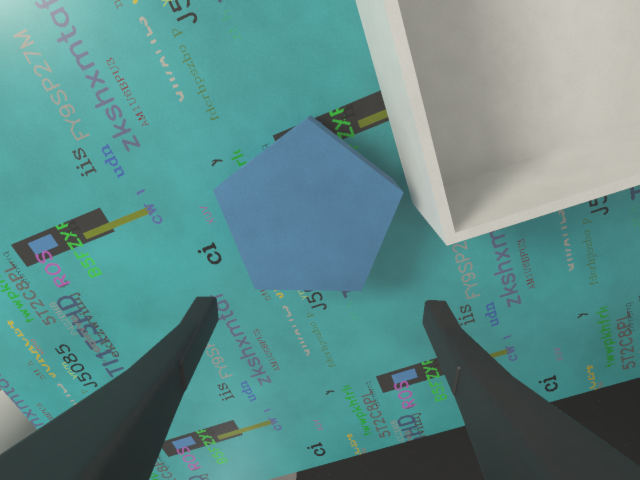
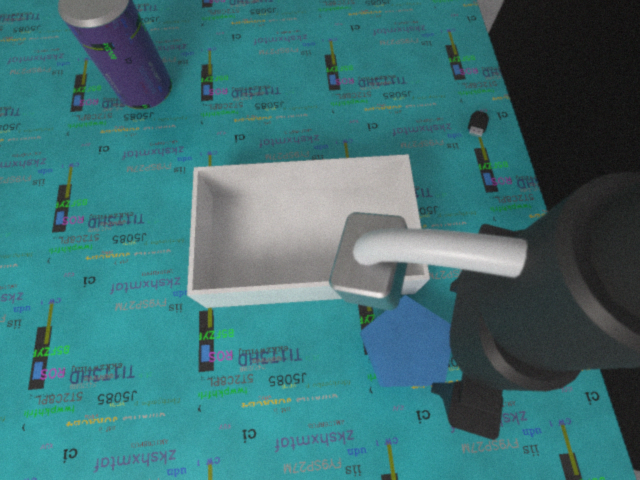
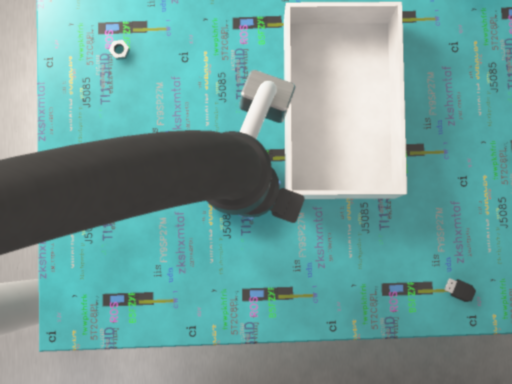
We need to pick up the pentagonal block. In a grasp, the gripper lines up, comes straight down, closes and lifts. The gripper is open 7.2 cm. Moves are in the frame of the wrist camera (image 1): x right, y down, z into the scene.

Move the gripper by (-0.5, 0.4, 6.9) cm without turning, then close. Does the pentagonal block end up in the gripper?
No

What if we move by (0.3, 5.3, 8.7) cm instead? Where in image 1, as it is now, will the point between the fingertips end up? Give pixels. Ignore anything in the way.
(325, 374)

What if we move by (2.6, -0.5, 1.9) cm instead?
(386, 289)

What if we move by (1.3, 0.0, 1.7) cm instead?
(354, 302)

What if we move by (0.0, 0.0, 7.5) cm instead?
(320, 285)

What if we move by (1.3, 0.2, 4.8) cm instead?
(347, 295)

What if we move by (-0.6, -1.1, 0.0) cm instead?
(303, 278)

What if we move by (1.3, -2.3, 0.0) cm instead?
(358, 244)
